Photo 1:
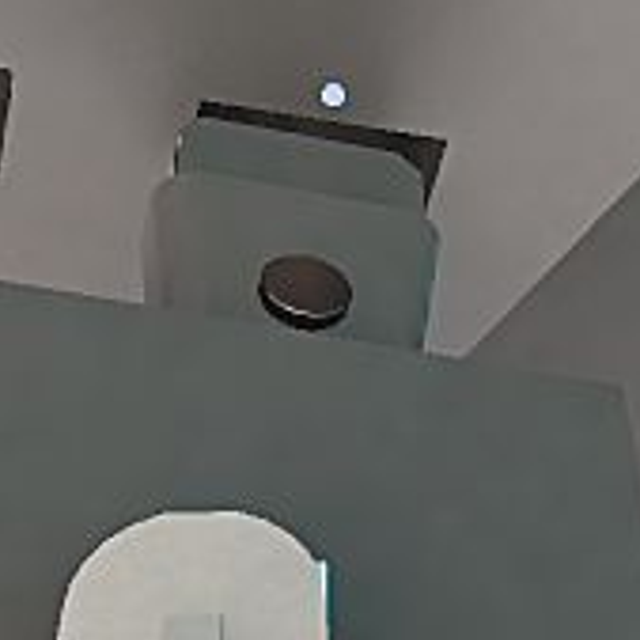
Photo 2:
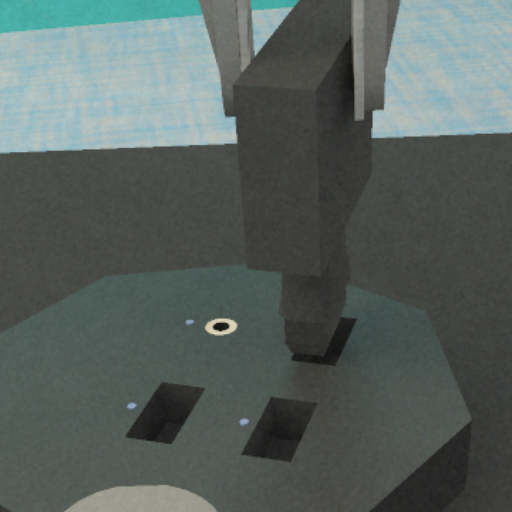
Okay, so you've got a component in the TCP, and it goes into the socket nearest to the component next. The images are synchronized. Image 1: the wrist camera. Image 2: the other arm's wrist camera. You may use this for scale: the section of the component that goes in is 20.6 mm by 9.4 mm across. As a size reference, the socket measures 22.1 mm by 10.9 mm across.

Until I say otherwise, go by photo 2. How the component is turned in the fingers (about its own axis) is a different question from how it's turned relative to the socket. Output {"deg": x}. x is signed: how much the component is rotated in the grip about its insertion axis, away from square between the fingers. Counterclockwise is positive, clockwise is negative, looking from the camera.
{"deg": -15}
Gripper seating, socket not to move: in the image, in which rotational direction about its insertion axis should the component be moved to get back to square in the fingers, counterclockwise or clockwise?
Counterclockwise
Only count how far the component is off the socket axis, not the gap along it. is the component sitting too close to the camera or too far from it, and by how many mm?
too close to the camera, 1.9 mm
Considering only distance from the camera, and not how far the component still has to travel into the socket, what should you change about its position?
Move it farther from the camera
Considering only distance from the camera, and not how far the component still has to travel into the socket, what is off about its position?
It is too close to the camera
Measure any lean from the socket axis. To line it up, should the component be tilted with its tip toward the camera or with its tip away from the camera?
Tilt it 3° with its tip toward the camera.
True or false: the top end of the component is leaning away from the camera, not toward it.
False
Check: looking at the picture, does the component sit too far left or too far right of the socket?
Too far left
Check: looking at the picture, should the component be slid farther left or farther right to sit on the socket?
Farther right
